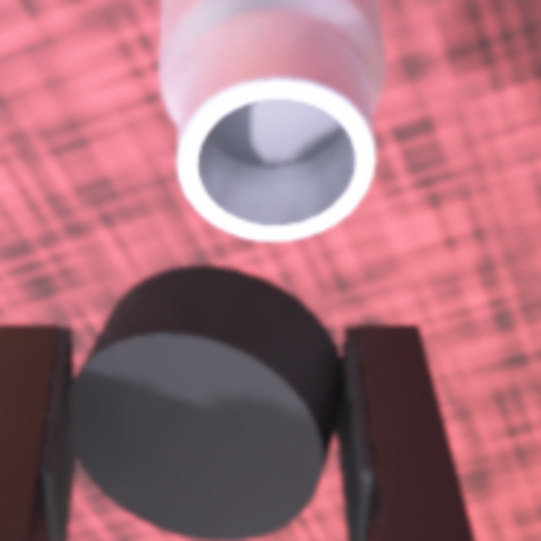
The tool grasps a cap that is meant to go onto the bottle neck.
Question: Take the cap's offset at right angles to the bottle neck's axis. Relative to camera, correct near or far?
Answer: Near
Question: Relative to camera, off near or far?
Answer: Far
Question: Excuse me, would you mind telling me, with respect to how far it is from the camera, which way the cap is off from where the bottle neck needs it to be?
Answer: Too far from the camera
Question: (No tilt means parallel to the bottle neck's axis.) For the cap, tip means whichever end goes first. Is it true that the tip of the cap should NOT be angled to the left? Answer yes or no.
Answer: no
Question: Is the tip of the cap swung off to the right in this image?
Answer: Yes.
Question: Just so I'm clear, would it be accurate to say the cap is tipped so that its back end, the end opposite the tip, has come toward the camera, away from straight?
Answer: Yes
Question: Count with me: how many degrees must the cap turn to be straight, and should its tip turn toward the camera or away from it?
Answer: 8 degrees, toward the camera.
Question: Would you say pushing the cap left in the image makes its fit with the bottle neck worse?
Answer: Yes
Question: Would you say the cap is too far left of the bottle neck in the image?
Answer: Yes
